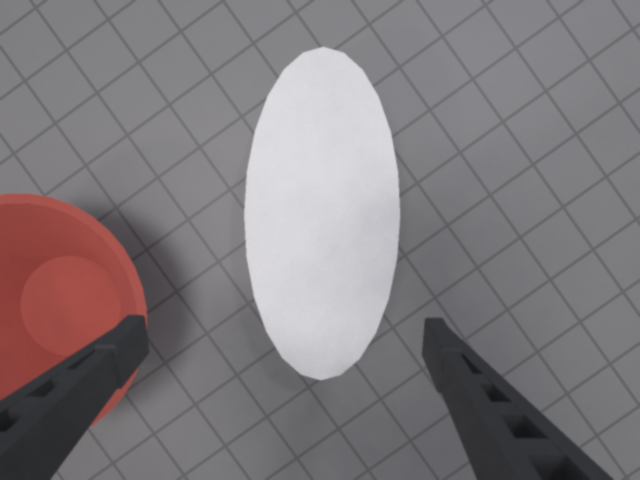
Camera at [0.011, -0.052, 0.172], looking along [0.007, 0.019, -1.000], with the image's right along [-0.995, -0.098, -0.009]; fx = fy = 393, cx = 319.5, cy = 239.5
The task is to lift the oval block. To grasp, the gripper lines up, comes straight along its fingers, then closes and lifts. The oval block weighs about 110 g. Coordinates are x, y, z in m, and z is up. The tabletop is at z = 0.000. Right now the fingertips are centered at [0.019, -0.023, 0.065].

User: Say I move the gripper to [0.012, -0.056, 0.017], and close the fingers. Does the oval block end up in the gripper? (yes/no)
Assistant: yes
